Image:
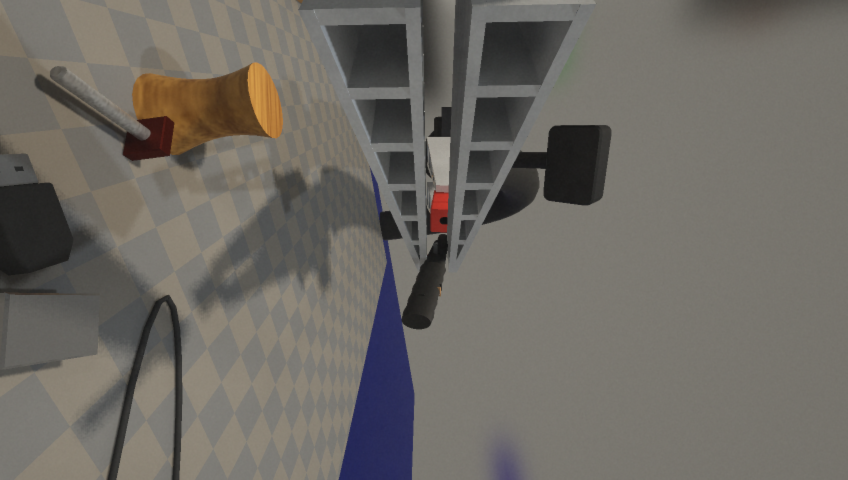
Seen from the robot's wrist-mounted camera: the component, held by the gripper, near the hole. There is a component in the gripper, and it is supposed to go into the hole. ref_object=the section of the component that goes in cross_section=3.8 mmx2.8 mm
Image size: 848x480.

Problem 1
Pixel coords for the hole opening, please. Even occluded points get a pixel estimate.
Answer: (444,220)
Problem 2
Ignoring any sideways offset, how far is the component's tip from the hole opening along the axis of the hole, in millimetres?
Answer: 9.7 mm
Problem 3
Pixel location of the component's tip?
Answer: (443,237)
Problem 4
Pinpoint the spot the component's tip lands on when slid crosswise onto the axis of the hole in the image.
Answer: (443,230)
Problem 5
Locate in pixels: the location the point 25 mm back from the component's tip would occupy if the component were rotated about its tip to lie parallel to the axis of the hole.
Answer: (440,270)
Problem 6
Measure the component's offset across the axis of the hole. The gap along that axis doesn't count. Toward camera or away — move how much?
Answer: 2.7 mm toward the camera.
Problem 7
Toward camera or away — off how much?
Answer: 2.7 mm away from the camera.
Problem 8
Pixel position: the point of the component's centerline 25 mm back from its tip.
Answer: (432,270)
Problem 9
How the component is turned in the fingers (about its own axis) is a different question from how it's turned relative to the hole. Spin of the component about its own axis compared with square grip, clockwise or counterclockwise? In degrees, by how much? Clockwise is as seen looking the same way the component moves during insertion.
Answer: Can't tell exactly from this view: probably between 5° clockwise and 23° counterclockwise. A closer look or another angle would help.
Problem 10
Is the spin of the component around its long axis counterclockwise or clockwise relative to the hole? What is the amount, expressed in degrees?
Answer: Can't tell exactly from this view: somewhere between 10° clockwise and 18° counterclockwise. A closer look or another angle would help.
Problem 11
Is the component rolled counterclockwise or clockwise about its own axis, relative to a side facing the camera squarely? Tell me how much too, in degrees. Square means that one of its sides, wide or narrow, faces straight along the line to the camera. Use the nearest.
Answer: Unclear from this view: probably between 6° counterclockwise and 34° counterclockwise. A closer look or another angle would help.
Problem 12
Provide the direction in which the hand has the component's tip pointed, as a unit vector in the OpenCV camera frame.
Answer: [0.19, -0.45, 0.87]
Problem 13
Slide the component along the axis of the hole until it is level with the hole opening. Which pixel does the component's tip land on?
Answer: (444,226)
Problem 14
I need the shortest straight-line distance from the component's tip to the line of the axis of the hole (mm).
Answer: 2.7
